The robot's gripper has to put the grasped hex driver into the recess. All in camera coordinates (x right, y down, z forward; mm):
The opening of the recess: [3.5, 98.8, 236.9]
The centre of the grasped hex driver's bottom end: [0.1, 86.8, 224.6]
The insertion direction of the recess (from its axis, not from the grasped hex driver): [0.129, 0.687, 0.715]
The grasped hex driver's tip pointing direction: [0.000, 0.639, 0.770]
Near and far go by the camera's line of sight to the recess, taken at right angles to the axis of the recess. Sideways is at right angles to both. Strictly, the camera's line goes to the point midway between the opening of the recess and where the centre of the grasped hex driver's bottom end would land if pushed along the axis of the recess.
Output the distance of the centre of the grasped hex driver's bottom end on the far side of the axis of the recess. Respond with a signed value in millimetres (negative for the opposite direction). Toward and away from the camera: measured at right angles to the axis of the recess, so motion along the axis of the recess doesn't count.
+0.5
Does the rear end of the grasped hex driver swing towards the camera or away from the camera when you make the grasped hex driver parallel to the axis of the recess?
Away
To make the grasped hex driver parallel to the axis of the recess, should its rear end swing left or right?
Left
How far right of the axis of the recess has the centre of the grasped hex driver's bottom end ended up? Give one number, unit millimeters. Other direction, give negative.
-1.1
